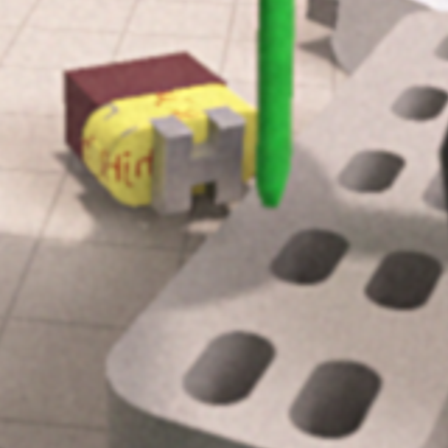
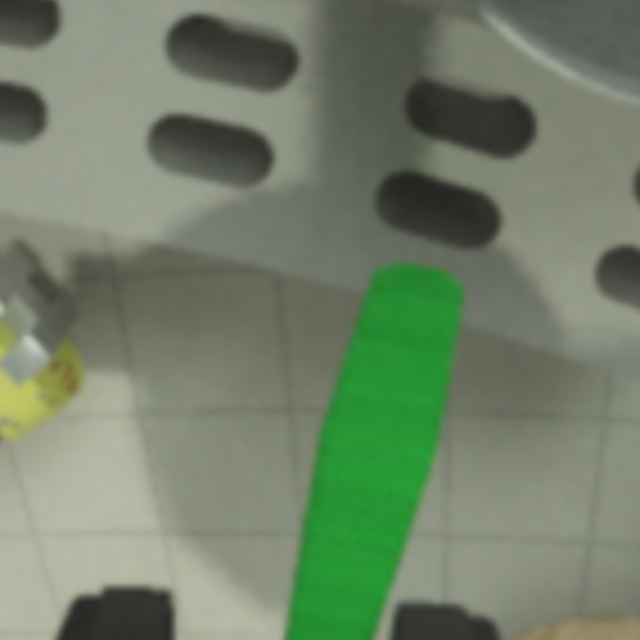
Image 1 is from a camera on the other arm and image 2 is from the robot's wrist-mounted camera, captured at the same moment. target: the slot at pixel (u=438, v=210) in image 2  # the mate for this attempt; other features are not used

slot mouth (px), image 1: [310, 256]
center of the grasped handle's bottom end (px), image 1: [273, 199]
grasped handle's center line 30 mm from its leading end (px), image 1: [276, 11]
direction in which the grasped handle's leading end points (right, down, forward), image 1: [0.03, 0.92, 0.39]
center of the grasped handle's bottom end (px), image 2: [420, 273]
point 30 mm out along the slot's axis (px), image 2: [435, 297]
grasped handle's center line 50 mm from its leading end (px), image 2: [365, 493]
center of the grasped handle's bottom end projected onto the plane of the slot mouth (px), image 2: [422, 250]
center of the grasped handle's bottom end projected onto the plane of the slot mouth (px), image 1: [269, 245]
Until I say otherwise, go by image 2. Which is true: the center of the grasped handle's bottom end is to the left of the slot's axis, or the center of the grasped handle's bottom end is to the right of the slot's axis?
left
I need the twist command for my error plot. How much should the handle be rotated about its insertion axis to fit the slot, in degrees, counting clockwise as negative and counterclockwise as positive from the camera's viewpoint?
-10°
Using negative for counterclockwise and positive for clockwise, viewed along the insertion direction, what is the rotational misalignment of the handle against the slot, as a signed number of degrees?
-10°
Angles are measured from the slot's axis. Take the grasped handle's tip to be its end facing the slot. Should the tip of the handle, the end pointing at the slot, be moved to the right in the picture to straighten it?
No
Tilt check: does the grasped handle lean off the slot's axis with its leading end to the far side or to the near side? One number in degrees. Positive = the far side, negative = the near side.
-3
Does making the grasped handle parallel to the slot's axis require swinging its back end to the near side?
yes
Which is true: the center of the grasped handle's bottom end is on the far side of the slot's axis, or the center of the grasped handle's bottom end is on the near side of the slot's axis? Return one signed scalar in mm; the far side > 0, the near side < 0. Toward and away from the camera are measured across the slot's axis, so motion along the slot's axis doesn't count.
6.5
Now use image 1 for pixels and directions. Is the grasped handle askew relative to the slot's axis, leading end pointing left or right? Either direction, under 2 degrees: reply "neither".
right
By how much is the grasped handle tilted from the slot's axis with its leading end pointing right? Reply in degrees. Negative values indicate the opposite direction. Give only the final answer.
3
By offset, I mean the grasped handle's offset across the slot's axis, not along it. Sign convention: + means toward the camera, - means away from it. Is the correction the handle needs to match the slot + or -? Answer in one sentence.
The correction is +.
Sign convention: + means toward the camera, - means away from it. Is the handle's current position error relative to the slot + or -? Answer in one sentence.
The error is -.
